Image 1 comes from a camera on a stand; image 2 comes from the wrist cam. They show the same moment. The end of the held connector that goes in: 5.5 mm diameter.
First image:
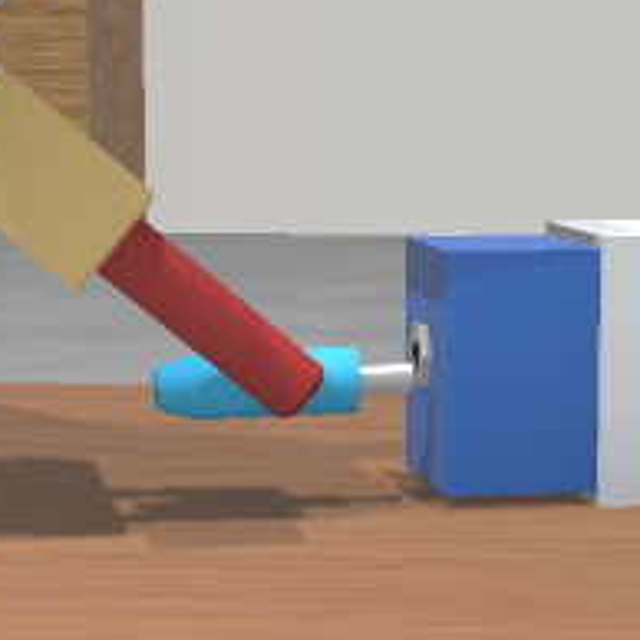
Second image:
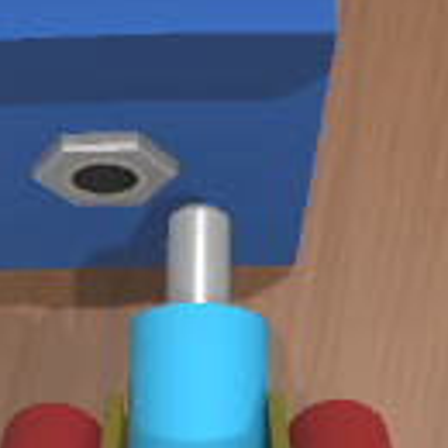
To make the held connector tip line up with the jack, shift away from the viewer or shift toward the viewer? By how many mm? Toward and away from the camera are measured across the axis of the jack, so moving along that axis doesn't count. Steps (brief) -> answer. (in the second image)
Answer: The second image: tip at (198, 212), jack at (104, 179)
The first image: tip at (415, 377), jack at (416, 354)
Let g be the gap along the axis, d the offset away from the second image's camera, and s the offset to the right in the second image
s ≈ 8.5 mm
In the second image it looks 2.8 mm out along the axis: 0.89 g + 0.46 d - 0.02 s = 2.8
In the first image it looks 4.2 mm across the axis (down is positive): 0.99 d + 0.17 s = 4.2
Solving: g = 1.9 mm, d = 2.8 mm
=> 2.8 mm toward
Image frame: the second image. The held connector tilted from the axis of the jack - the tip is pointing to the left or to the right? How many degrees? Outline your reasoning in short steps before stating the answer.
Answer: Tip at (198, 212)
20 mm back along its center line: (196, 425)
If it were straight, that would be at (201, 424)
The difference has a component of 4.7 px to the left
At about 11.67 px/mm, that's 4.7 / 11.67 = 0.4 mm
Its tail end leans asin(0.4 / 20) = 1° that way, so its tip points to the right
=> 1° right
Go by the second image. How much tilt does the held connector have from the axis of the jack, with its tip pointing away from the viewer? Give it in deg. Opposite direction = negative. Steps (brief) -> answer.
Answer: Tip at (198, 212)
20 mm back along its center line: (196, 425)
If it were straight, that would be at (201, 424)
The difference has a component of 1.5 px away from the viewer
At about 3.13 px/mm, that's 1.5 / 3.13 = 0.5 mm
Its tail end leans asin(0.5 / 20) = 1° that way, so its tip points toward the viewer
=> -1
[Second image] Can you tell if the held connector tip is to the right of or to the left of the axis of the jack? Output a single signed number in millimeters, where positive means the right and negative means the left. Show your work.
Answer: Tip at (198, 212), jack at (104, 179)
Gap along the axis ≈ 2.0 mm
Pushed straight in, it lands at (198, 193)
Its miss has a component of 94.0 px to the right
Scale that way ≈ 11.09 px/mm
Offset = 94.0 / 11.09 = 8.5 mm
=> 8.5
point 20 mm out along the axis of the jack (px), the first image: (308, 356)
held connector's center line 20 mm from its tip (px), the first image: (305, 382)
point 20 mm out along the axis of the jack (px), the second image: (101, 392)
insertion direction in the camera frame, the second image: [-0.01, -0.98, 0.22]
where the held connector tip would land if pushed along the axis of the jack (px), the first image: (425, 376)
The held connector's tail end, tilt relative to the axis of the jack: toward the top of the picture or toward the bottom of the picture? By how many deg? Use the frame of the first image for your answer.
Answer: 1° down
